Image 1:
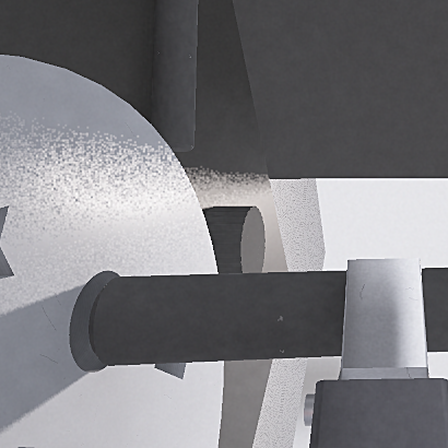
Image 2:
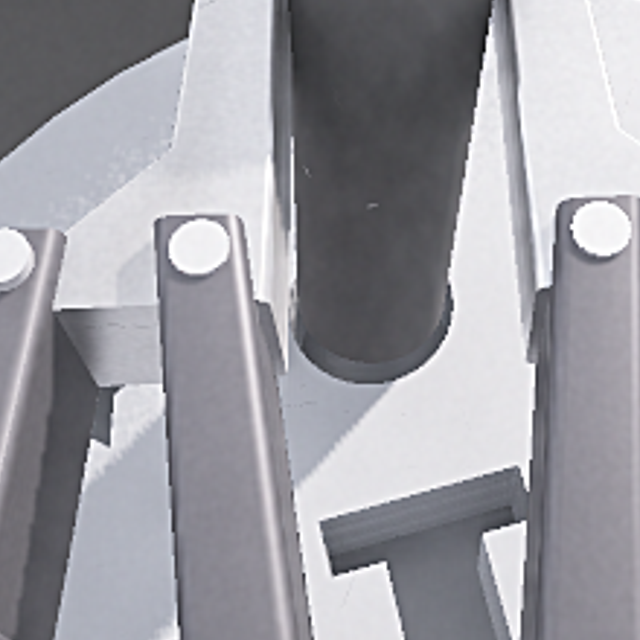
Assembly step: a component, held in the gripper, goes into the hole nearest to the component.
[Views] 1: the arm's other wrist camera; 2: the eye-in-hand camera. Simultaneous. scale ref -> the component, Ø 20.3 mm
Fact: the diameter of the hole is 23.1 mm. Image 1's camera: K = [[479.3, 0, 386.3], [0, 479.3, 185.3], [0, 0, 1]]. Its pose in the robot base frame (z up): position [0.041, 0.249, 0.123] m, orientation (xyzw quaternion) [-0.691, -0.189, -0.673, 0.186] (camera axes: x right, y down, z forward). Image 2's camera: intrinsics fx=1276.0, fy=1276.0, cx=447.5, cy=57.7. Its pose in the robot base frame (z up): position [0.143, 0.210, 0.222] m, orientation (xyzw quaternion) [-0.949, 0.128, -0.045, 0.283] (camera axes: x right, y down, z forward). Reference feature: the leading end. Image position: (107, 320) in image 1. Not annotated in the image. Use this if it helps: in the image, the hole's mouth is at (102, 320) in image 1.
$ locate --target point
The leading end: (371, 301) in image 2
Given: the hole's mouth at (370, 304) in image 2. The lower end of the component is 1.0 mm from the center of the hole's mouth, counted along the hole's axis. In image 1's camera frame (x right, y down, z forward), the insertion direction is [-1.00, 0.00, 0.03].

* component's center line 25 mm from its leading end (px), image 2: (377, 207)

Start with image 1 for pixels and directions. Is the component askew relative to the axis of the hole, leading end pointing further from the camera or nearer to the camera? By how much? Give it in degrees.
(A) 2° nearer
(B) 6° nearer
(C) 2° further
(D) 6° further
B

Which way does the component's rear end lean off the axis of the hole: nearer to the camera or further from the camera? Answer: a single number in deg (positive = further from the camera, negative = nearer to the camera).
6
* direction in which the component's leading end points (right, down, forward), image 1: [-1.00, 0.01, -0.08]

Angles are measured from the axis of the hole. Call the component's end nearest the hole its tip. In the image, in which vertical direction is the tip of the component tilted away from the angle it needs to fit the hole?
Down
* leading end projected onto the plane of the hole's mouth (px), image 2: (371, 304)
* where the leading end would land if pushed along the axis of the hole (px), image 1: (102, 320)
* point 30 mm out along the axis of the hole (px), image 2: (361, 207)
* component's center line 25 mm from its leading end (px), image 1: (216, 316)
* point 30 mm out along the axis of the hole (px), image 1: (229, 320)
